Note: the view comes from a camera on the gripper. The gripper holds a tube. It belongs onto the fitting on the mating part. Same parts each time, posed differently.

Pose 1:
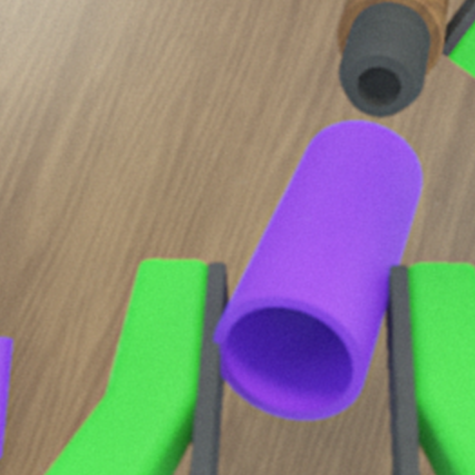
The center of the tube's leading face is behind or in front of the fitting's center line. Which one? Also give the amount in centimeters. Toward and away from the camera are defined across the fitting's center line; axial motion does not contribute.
0.21 cm behind
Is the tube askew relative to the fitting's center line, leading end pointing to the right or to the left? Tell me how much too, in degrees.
5 deg right
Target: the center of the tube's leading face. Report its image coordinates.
[362, 174]
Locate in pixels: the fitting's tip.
[378, 86]
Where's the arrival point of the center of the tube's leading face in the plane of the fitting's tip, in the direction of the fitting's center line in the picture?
[379, 97]
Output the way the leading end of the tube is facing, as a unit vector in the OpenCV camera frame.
[0.23, -0.48, 0.84]

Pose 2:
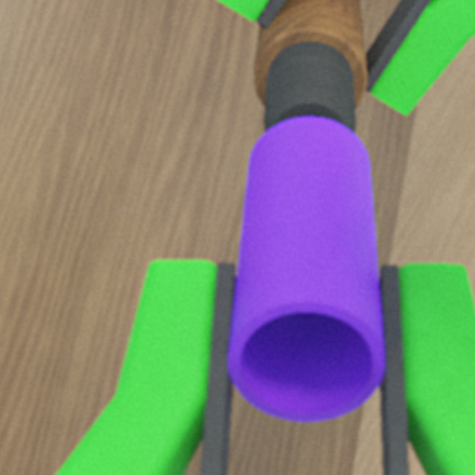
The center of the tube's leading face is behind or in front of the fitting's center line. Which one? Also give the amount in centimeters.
0.00 cm
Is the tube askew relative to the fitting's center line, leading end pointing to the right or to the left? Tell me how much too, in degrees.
0 deg
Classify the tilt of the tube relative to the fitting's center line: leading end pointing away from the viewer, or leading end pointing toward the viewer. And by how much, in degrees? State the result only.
0 deg
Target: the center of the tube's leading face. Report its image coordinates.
[309, 169]
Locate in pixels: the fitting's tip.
[309, 135]
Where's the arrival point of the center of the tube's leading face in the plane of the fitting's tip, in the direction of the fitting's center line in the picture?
[309, 135]
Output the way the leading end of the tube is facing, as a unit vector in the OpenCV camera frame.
[0.00, -0.51, 0.86]

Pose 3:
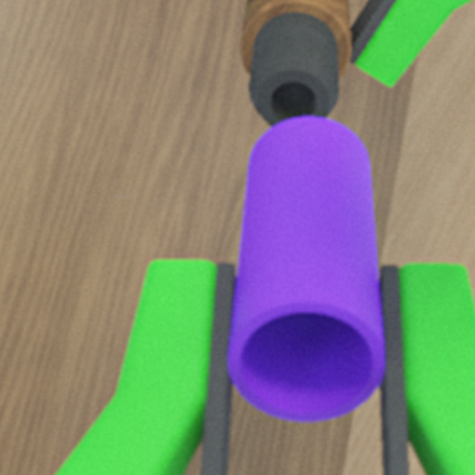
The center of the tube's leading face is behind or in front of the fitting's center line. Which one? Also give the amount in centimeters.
0.28 cm behind
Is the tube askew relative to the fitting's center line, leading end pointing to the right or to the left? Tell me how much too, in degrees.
0 deg
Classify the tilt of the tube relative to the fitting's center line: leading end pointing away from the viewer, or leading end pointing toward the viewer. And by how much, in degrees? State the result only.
0 deg
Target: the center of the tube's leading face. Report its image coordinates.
[309, 169]
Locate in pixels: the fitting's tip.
[293, 102]
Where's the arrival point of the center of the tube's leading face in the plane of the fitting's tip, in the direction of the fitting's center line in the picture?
[309, 117]
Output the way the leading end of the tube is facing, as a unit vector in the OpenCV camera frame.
[0.00, -0.51, 0.86]
